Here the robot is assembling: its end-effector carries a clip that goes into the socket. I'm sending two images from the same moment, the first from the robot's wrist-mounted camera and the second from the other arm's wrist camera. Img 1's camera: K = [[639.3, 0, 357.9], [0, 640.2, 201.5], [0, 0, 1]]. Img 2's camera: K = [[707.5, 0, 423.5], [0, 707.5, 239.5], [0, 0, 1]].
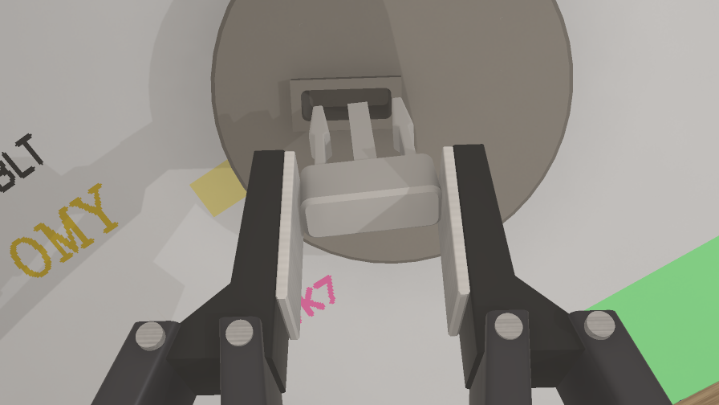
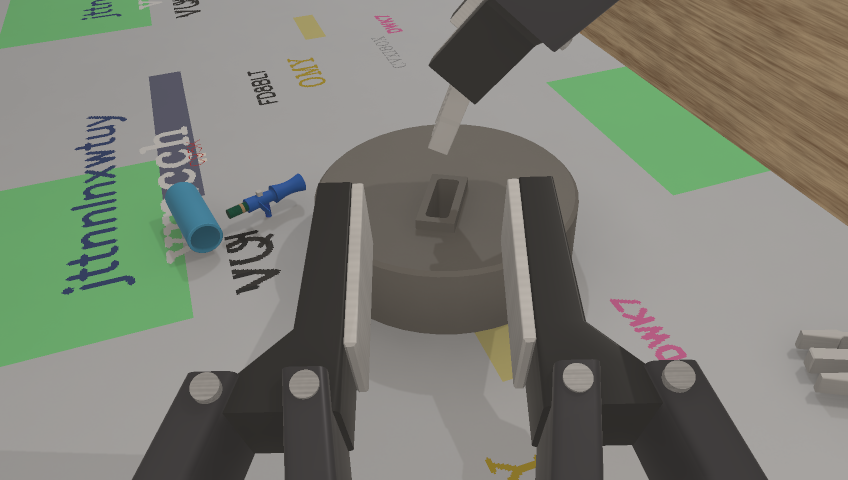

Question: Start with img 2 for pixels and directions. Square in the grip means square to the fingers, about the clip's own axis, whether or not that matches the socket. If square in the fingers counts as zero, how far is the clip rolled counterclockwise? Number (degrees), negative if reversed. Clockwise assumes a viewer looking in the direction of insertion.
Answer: 3
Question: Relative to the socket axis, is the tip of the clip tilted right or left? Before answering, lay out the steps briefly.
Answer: Tip at (441, 137)
10 mm back along its center line: (450, 115)
If it were straight, that would be at (440, 114)
The difference has a component of 9.2 px right
At about 2.63 px/mm, that's 9.2 / 2.63 = 3.5 mm
Its rear end leans asin(3.5 / 10) = 20° that way, so its tip points left
Answer: left
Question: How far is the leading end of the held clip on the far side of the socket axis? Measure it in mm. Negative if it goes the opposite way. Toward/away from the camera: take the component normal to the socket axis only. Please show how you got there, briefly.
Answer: Tip at (441, 137), socket at (442, 197)
Gap along the axis ≈ 25.9 mm
Pushed straight in, it lands at (442, 192)
Its miss has a component of 5.6 px to the far side
Scale that way ≈ 1.4 px/mm
Offset = 5.6 / 1.4 = 4.0 mm
Answer: 4.0
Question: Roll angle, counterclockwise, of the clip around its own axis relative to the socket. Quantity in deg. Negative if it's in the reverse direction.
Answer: 3
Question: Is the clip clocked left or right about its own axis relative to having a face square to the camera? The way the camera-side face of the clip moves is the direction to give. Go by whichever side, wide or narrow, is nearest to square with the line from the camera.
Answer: right
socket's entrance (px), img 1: (346, 104)
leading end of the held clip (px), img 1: (358, 115)
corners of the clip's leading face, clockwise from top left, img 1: (312, 106), (401, 97), (402, 123), (316, 132)
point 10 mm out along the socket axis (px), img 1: (345, 109)
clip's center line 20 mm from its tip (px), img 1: (364, 156)
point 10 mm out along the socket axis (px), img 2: (442, 177)
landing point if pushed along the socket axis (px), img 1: (359, 101)
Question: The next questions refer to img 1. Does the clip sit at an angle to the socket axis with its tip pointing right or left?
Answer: left
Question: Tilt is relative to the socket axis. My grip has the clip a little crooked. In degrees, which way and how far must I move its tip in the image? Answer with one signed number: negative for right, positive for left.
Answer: -5°
